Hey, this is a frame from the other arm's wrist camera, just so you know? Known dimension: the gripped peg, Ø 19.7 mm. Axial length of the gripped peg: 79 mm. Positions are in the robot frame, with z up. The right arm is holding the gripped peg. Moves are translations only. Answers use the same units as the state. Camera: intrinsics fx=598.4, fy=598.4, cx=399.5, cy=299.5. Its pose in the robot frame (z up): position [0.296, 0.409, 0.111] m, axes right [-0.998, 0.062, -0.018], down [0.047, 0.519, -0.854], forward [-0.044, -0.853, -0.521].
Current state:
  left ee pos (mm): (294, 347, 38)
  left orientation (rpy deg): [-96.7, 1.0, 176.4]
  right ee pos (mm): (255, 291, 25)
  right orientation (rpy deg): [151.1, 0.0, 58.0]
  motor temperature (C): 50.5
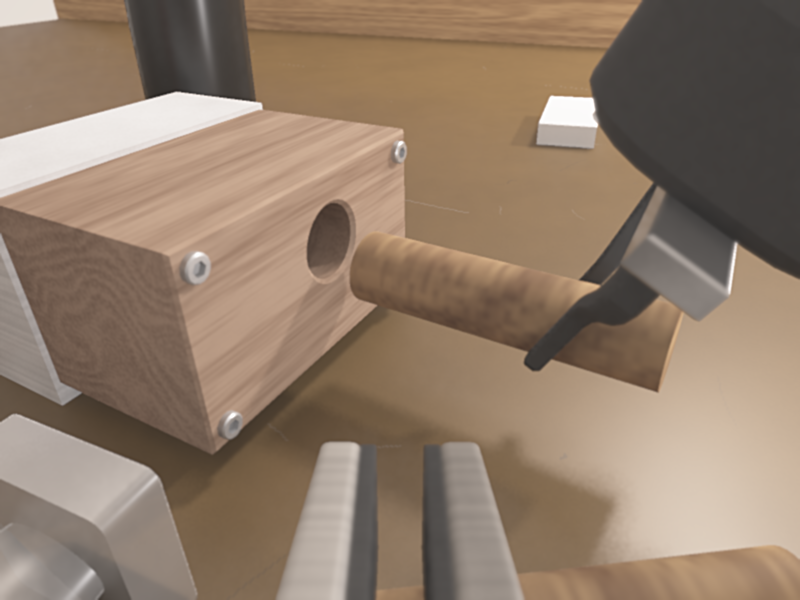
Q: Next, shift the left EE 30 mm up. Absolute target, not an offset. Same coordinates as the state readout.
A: (294, 347, 68)
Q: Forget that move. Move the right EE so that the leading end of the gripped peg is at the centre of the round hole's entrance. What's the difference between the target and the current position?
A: (10, 0, 8)
